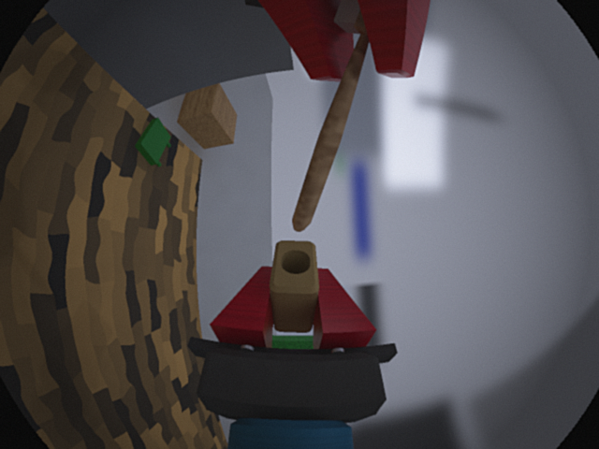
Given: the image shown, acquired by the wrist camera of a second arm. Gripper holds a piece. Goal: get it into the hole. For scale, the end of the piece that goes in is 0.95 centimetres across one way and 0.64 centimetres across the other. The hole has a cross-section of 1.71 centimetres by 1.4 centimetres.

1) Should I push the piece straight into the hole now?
No. Swing the piece's tail end 13 degrees left, pivoting on its leading end. Turn it 39 degrees counterclockwise, as seen from its tail end. Then push it straight in.
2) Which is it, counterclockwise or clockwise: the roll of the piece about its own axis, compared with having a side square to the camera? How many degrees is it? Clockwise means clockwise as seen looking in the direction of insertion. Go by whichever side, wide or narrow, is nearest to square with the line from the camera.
29 degrees clockwise
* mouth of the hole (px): (295, 261)
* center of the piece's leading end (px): (299, 228)
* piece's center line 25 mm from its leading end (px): (317, 174)
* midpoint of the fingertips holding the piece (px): (363, 77)
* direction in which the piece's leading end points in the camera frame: [-0.28, 0.80, 0.52]
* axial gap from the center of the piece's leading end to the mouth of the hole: 20 mm
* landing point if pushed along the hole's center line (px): (297, 263)
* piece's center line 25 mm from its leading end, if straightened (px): (301, 171)
